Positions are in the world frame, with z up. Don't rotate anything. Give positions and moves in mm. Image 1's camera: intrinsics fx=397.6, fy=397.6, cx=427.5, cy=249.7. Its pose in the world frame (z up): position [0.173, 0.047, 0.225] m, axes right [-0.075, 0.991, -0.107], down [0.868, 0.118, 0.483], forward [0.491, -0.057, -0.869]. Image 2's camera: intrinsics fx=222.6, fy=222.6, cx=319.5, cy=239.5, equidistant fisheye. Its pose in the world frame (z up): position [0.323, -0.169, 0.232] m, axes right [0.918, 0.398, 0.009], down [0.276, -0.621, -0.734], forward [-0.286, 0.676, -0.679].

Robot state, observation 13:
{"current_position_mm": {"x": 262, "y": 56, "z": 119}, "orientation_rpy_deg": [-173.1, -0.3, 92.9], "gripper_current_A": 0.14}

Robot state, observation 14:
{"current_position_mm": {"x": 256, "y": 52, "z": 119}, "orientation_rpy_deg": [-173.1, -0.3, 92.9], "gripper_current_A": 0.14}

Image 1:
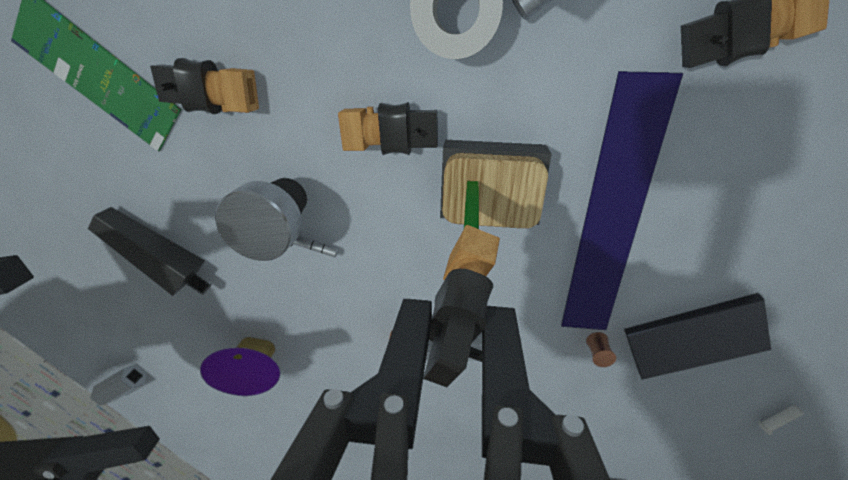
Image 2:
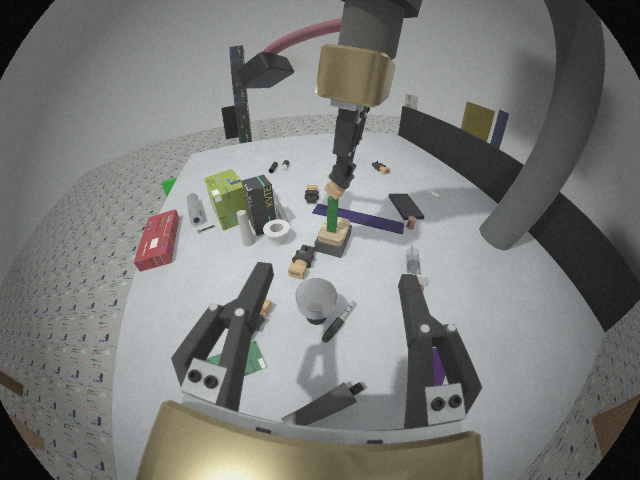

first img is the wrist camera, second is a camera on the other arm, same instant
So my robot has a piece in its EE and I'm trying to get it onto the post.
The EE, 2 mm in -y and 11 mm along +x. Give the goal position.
{"x": 267, "y": 50, "z": 119}
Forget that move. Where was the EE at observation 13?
{"x": 262, "y": 56, "z": 119}
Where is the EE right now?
{"x": 256, "y": 52, "z": 119}
